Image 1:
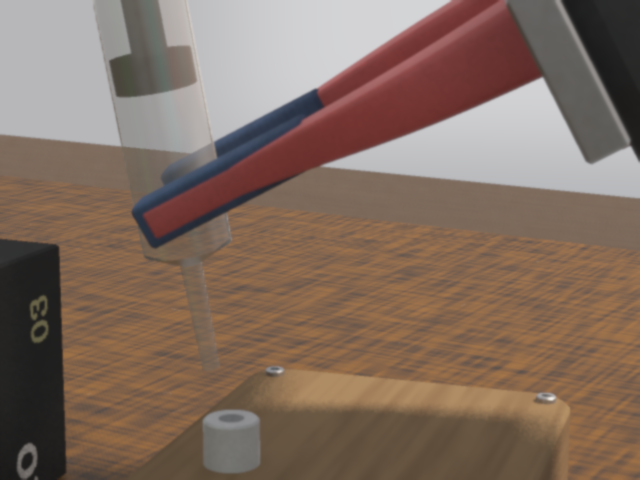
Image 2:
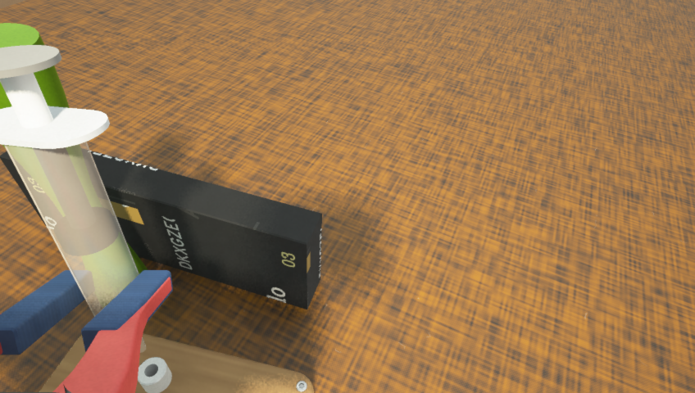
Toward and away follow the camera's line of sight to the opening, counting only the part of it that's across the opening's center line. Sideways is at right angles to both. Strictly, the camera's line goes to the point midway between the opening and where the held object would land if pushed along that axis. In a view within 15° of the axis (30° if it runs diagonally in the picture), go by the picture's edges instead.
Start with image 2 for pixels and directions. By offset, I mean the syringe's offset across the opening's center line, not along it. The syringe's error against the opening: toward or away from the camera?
Away
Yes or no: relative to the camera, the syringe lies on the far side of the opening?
Yes
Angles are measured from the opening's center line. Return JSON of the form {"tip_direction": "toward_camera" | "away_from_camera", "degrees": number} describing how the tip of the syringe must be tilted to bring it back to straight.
{"tip_direction": "away_from_camera", "degrees": 9}
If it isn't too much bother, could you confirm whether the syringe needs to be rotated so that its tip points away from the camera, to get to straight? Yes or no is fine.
Yes
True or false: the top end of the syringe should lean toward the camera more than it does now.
True
